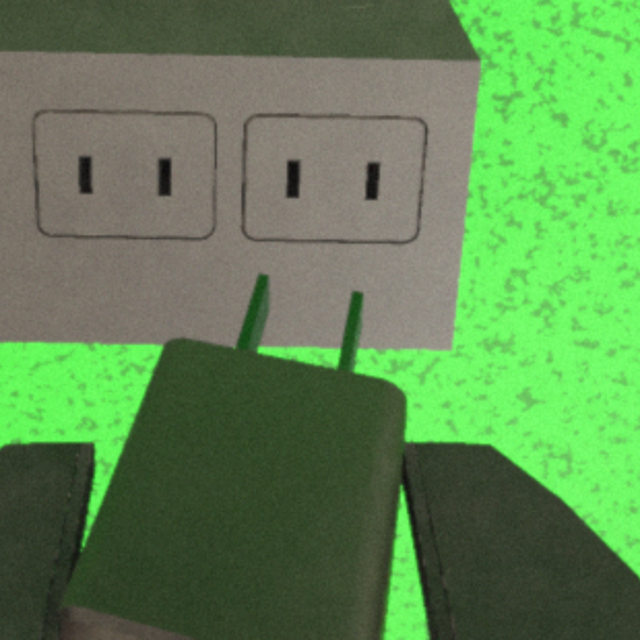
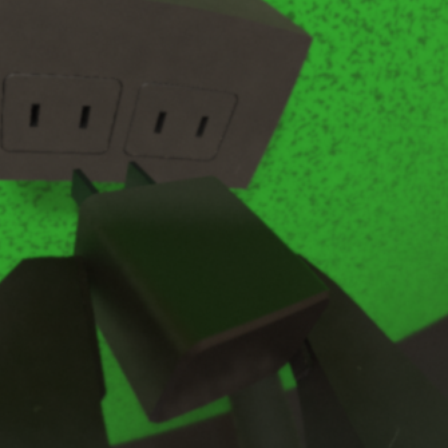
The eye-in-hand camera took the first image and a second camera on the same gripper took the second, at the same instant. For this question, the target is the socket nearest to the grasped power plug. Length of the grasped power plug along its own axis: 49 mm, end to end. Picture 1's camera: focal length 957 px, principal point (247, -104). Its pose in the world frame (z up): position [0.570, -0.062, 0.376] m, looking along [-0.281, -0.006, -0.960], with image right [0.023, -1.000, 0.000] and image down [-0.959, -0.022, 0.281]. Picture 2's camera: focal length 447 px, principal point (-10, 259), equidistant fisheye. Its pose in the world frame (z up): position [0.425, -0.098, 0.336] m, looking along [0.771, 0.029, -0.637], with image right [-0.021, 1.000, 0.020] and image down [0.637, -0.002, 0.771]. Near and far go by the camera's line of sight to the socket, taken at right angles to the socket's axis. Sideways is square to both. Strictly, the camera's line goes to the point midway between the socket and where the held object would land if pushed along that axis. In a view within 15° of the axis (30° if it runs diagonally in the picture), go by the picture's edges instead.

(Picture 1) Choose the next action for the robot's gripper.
Tilt the grasped power plug's back end 15 deg right and 7 deg toward the camera, pivoting on its tip. Move the grasped power plug 0.005 m right and 0.001 m toward the camera. Then slide it straight in.
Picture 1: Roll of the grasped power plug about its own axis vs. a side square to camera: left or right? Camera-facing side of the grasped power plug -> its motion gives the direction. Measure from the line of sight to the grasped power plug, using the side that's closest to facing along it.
Left
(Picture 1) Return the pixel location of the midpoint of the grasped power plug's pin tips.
(310, 297)
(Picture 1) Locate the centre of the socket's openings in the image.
(333, 180)
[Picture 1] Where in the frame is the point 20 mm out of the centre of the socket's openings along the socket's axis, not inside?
(345, 260)
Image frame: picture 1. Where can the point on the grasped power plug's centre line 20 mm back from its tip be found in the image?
(278, 431)
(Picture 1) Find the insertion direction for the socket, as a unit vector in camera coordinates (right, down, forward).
[0.00, -0.28, 0.96]
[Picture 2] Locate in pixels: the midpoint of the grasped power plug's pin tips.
(102, 177)
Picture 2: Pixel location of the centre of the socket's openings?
(60, 116)
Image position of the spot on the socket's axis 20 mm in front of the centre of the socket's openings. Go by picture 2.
(72, 165)
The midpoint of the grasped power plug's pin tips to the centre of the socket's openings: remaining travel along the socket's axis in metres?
0.026 m
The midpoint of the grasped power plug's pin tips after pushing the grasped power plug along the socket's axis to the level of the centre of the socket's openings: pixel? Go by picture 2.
(81, 111)
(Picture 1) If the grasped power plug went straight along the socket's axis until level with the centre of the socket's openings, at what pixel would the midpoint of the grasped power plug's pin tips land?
(300, 188)
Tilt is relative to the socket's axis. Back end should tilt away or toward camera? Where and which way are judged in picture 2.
away
